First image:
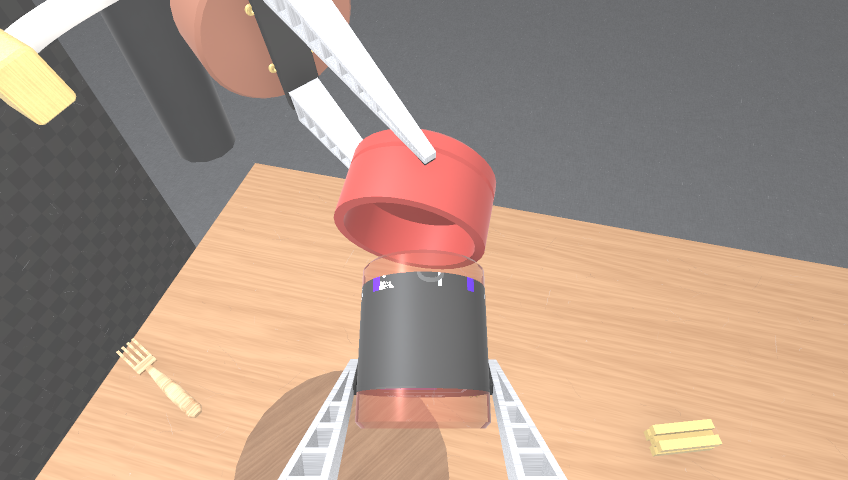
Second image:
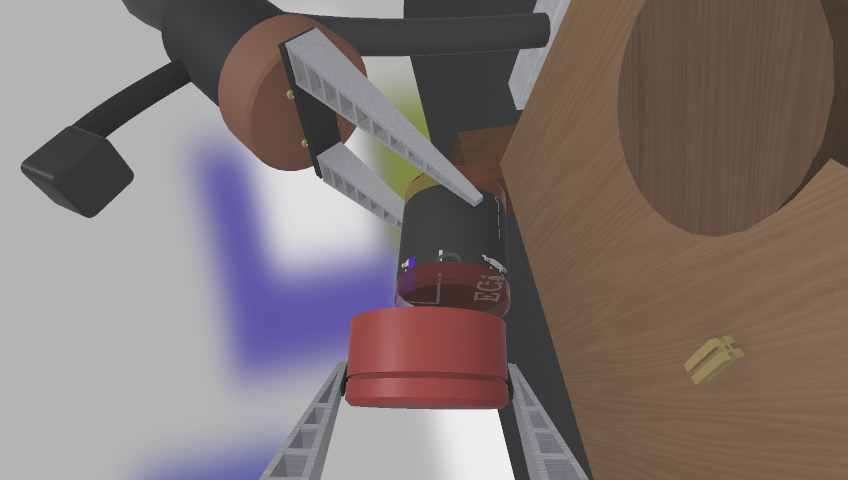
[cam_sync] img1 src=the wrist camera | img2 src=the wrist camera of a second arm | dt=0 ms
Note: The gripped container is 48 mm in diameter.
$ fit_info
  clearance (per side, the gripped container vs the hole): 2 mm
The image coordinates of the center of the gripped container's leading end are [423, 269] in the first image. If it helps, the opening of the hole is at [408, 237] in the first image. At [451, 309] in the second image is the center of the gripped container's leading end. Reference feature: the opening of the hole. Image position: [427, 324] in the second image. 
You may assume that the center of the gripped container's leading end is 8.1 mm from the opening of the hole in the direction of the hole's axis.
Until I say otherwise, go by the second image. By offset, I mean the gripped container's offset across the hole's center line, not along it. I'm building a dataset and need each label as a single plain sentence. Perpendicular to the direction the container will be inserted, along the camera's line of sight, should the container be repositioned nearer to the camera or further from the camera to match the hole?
It should be repositioned nearer to the camera.
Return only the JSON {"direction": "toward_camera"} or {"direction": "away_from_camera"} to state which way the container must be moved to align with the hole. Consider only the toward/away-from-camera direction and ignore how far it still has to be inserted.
{"direction": "toward_camera"}
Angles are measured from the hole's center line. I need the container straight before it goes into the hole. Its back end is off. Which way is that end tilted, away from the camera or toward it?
Away from the camera.
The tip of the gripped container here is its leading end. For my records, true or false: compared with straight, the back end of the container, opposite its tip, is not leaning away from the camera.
False
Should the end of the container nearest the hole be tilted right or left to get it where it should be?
right
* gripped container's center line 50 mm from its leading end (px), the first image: [423, 400]
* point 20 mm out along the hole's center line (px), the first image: [396, 285]
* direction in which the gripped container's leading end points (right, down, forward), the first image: [0.00, -0.93, 0.36]
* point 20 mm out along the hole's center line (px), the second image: [428, 275]
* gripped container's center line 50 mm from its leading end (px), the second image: [454, 213]
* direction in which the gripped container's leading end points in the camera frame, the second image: [-0.06, 0.84, -0.54]
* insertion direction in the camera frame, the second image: [-0.02, 0.94, -0.35]
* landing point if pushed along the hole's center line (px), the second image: [451, 328]
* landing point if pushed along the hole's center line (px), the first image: [427, 251]
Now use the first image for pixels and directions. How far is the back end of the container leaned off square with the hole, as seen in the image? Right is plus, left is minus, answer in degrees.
12°
